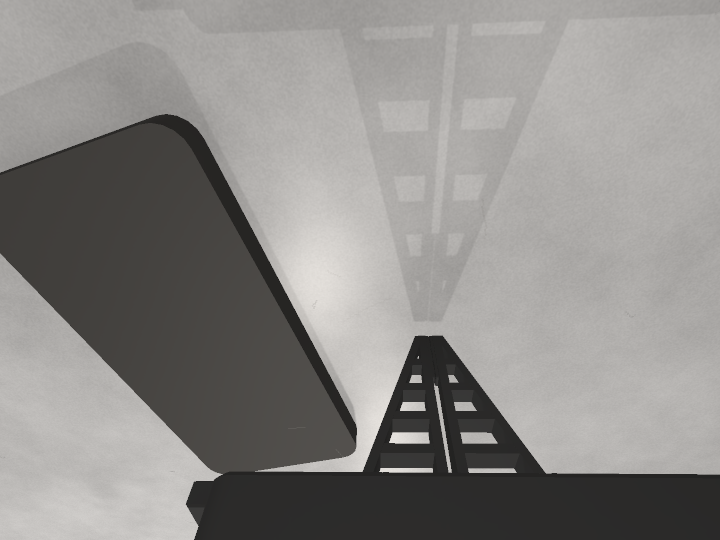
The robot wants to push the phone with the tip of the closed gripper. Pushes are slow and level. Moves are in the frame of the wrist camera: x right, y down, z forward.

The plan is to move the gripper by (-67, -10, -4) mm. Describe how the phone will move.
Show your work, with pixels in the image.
The push goes from (428, 340) to (238, 314).
In the image, it goes mostly left.
The center of mass is at (206, 346).
The push's line passes above the center of mass.
Pushing left, above the center of mass, turns it counterclockwise.
Answer: It slides, and turns counterclockwise by about 15° (seen from above).

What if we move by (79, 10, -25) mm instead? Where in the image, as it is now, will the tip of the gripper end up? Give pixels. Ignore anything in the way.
(708, 388)
